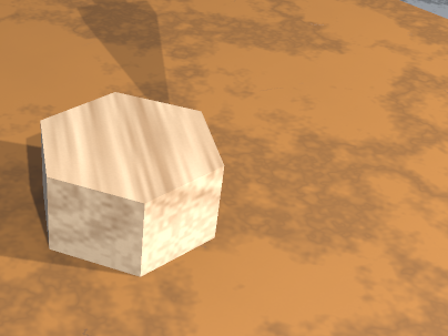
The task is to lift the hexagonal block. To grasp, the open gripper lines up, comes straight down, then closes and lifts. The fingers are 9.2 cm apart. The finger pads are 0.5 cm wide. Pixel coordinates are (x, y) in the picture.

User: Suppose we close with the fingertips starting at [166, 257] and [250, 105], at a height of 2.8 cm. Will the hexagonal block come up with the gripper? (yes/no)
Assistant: no
